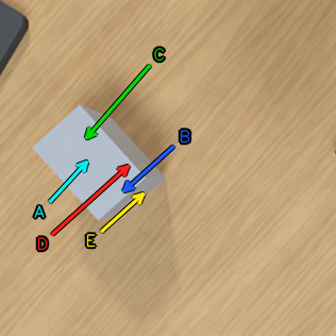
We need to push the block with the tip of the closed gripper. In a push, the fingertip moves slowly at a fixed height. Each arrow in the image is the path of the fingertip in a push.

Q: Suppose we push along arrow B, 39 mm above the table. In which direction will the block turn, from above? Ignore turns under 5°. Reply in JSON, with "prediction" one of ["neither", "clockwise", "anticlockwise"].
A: {"prediction": "clockwise"}
